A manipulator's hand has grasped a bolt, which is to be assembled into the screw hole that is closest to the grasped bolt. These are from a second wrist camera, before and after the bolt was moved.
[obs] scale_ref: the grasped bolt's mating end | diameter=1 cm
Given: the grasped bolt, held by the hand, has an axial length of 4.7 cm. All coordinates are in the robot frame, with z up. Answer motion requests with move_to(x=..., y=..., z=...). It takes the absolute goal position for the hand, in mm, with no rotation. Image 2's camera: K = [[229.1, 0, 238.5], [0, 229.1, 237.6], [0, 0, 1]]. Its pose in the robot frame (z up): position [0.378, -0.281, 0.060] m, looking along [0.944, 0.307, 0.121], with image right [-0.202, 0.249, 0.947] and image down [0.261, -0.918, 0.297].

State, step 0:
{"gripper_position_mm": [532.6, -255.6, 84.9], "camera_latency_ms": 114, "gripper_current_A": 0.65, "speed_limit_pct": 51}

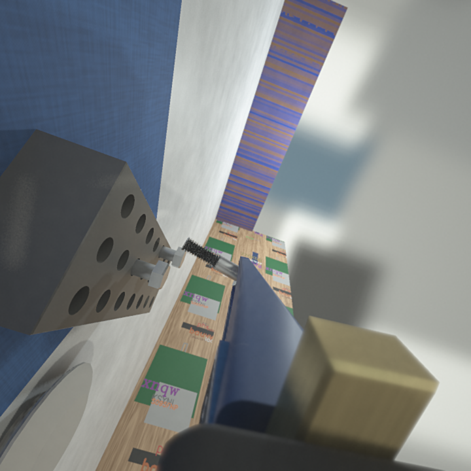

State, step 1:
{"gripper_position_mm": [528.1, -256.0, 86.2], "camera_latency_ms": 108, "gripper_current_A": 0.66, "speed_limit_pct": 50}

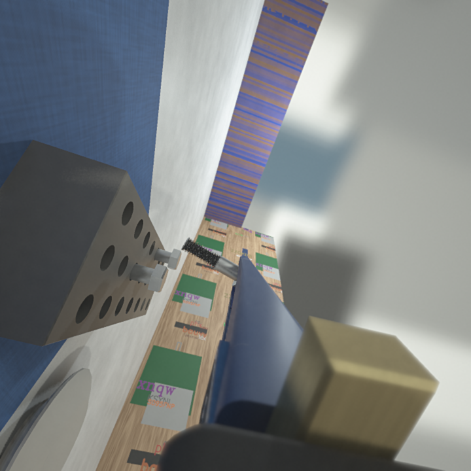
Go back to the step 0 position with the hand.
move_to(x=532.6, y=-255.6, z=84.9)

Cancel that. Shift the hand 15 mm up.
move_to(x=528.1, y=-256.0, z=101.2)
